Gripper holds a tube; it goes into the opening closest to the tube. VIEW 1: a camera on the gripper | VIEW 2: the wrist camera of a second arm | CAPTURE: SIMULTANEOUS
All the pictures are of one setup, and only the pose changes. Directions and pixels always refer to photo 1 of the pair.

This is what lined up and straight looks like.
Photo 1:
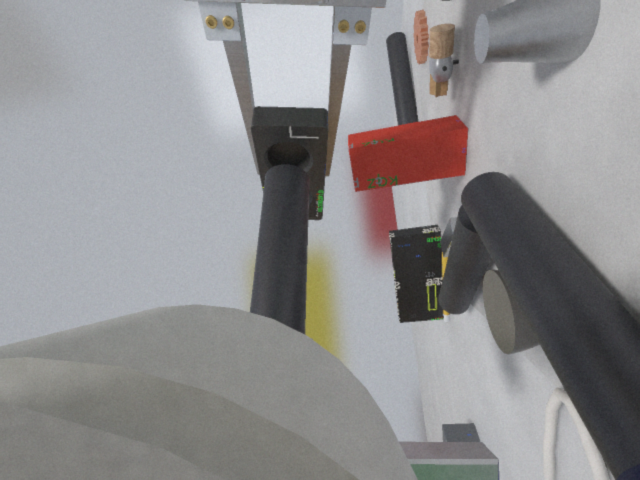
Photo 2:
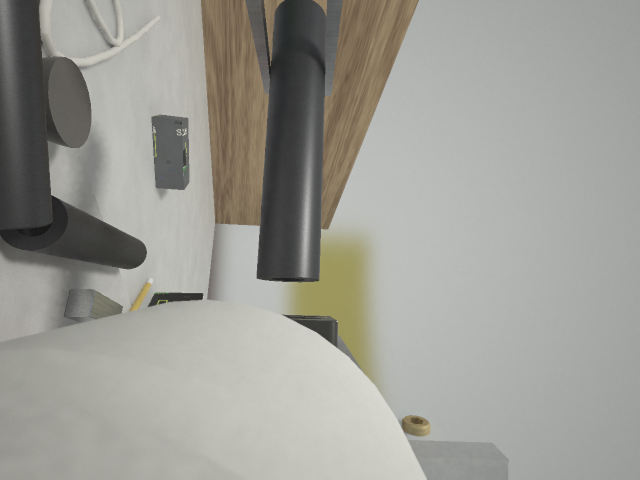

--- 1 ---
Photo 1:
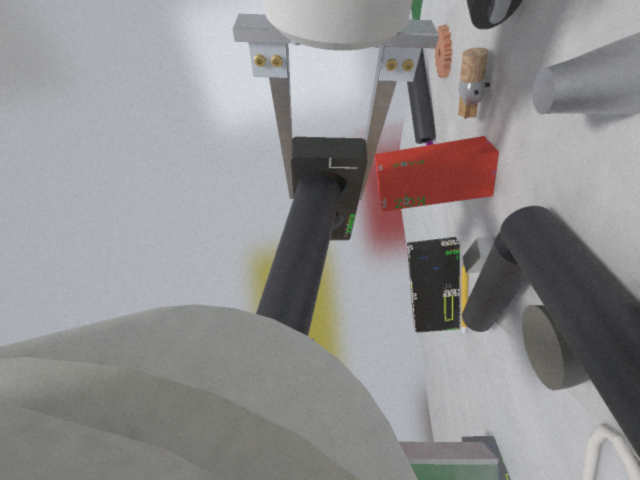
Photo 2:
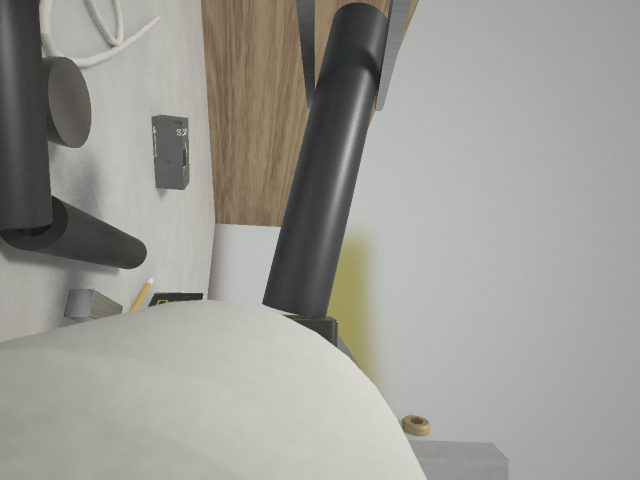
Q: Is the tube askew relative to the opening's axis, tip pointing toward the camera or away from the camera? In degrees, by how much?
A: away, 5°
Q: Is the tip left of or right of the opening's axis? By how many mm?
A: left, 3.3 mm
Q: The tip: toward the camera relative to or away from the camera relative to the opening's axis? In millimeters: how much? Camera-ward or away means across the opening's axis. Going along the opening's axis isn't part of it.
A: toward, 2.8 mm
